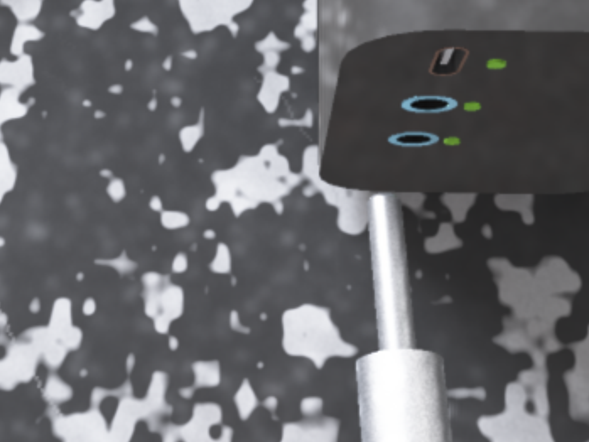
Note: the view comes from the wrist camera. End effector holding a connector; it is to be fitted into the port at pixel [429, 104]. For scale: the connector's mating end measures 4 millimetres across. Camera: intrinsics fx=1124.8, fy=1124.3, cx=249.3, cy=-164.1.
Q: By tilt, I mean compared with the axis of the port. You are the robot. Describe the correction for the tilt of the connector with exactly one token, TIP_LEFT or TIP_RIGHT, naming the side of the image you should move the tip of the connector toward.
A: TIP_RIGHT
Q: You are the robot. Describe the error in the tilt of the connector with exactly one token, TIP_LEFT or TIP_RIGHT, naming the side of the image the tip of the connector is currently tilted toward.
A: TIP_LEFT
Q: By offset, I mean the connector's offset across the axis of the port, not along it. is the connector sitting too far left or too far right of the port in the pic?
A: too far left
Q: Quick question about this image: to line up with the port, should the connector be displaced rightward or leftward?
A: It should be displaced rightward.
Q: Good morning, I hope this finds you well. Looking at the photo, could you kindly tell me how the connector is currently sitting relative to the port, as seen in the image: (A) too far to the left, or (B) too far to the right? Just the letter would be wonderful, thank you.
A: A
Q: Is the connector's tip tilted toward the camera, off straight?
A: No.
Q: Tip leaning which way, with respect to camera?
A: Away from the camera.
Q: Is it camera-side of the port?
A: No.
